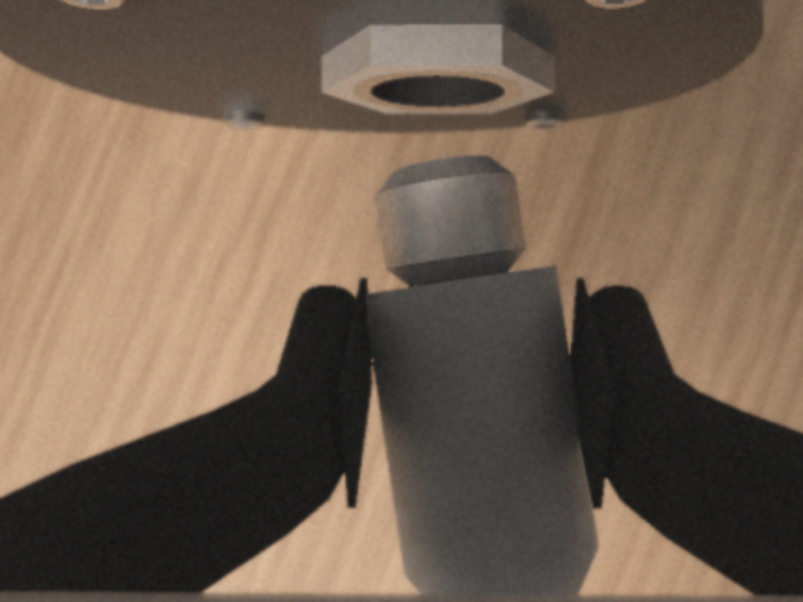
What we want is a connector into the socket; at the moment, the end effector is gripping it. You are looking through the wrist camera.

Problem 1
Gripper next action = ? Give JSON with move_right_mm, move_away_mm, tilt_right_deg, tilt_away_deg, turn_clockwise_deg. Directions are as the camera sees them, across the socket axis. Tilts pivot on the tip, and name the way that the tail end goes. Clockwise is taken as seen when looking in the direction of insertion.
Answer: {"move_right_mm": -0.6, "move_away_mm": 9.0, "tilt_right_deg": -9, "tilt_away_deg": -1, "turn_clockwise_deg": 0}
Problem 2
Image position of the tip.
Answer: (441, 165)
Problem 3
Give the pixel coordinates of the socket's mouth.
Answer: (437, 92)
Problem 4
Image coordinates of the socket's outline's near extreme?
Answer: (437, 75)
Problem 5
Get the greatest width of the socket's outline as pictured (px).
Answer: 135 px
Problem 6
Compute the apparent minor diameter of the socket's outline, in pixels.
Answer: 32 px
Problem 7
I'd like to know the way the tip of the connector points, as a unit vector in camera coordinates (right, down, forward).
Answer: [-0.15, -0.99, 0.02]
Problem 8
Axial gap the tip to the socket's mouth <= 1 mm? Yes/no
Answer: no
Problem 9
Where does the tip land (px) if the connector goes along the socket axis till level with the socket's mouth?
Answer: (441, 74)
